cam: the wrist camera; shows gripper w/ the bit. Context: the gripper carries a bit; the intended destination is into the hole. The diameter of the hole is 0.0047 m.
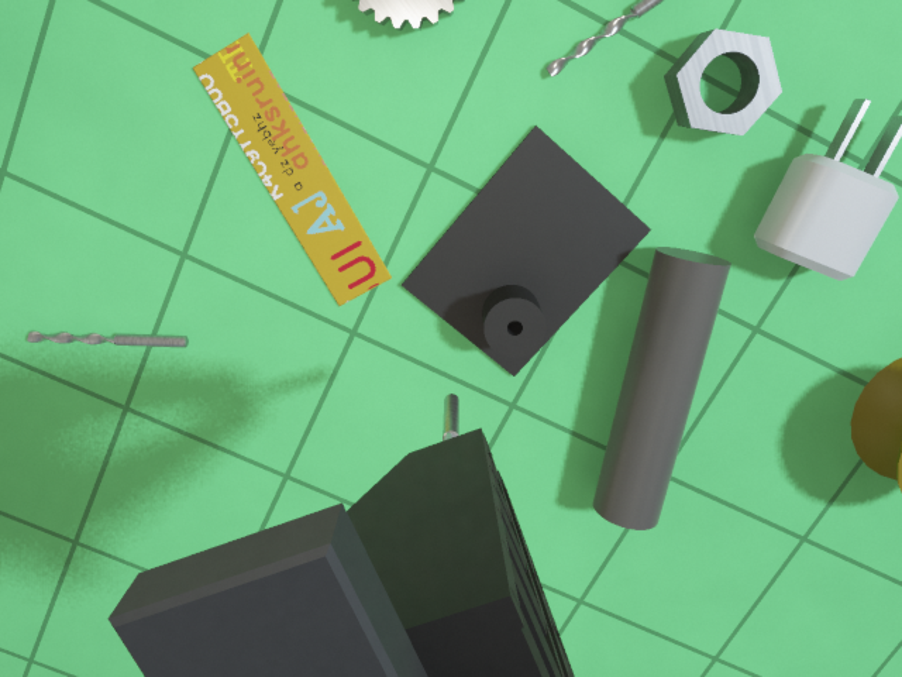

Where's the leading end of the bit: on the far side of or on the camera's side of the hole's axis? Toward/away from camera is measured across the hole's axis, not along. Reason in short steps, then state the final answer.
Leading end at (451, 400), hole at (514, 328)
Gap along the axis ≈ 33.8 mm
Pushed straight in, it lands at (452, 356)
Its miss has a component of 21.3 px away from the camera
Scale that way ≈ 3.18 px/mm
Offset = 21.3 / 3.18 = 6.7 mm
Final answer: far side
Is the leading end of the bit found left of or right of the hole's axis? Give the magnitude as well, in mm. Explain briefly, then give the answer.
Leading end at (451, 400), hole at (514, 328)
Gap along the axis ≈ 33.8 mm
Pushed straight in, it lands at (452, 356)
Its miss has a component of 65.1 px left
Scale that way ≈ 3.36 px/mm
Offset = 65.1 / 3.36 = 19.4 mm
Final answer: left, 19.4 mm
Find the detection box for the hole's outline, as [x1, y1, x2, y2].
[507, 320, 522, 335]
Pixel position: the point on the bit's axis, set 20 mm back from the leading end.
(451, 434)
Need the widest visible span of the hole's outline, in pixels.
16 px
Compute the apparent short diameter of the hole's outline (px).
15 px
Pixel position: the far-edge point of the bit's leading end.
(452, 407)
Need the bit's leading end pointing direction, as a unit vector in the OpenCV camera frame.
[0.01, -0.31, 0.95]
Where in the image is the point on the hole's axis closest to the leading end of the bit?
(525, 367)
